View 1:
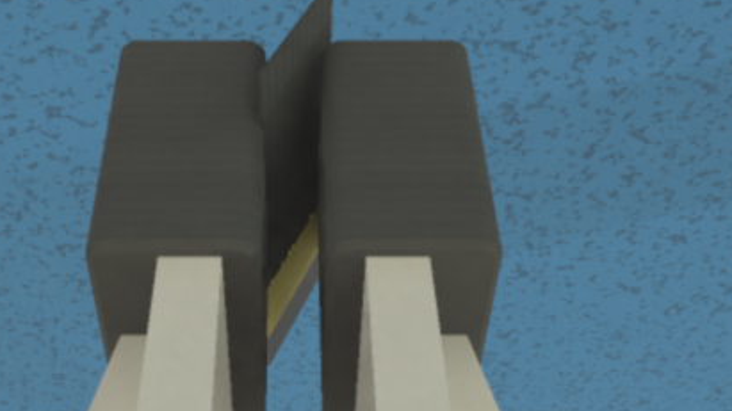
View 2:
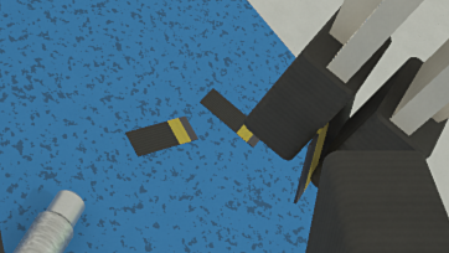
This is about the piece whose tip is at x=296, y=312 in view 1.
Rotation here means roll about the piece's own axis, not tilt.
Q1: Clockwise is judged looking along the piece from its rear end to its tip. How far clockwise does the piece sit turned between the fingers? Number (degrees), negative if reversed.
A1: 24
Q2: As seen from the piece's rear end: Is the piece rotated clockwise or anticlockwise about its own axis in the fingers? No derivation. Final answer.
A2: Clockwise
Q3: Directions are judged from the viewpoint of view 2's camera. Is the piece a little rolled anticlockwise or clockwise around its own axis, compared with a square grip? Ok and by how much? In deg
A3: Anticlockwise, 24°
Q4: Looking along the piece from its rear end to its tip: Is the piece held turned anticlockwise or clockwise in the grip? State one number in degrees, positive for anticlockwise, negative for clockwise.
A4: -24
